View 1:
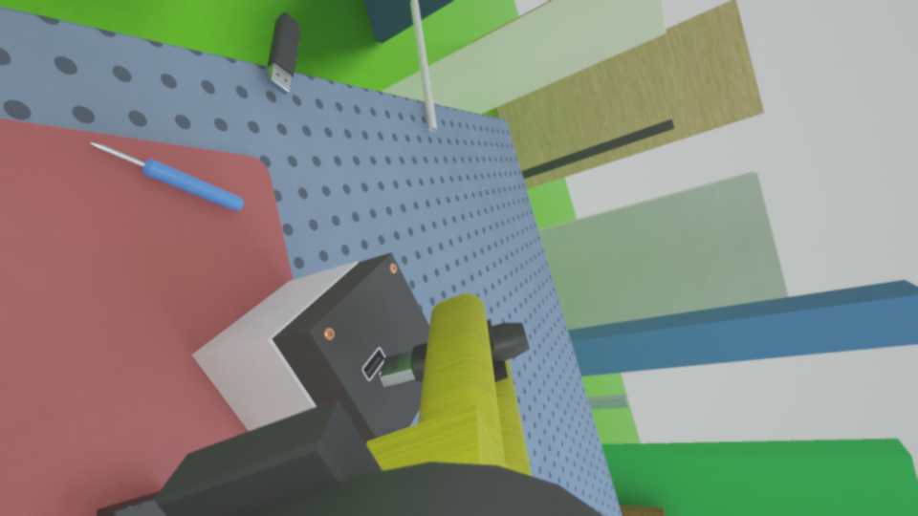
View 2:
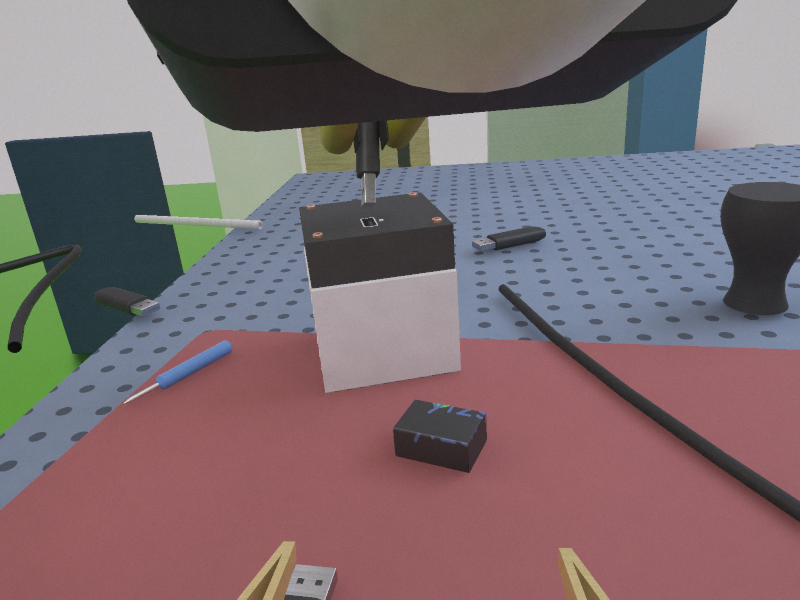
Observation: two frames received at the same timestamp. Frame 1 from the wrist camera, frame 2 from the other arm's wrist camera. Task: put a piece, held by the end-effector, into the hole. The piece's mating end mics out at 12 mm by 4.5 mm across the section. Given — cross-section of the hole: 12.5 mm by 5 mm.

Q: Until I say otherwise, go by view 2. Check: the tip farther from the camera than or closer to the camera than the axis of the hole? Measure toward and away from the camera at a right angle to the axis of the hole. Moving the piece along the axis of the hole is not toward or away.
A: closer

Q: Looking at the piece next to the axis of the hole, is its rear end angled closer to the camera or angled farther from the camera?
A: farther

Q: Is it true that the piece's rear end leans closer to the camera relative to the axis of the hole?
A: no

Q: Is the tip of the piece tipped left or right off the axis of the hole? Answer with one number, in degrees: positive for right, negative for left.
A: -5

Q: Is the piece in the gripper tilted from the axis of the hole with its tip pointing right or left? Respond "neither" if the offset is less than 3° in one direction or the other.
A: left
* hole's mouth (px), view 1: [374, 363]
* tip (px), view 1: [383, 372]
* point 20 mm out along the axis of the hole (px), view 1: [416, 357]
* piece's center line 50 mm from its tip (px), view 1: [518, 337]
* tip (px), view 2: [368, 205]
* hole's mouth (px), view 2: [369, 222]
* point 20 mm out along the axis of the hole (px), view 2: [364, 175]
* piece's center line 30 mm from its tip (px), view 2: [367, 131]
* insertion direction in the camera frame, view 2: [0.08, 0.92, 0.39]
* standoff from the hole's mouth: 9 mm
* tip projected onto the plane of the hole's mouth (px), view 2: [370, 226]
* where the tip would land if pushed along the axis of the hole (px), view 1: [365, 374]
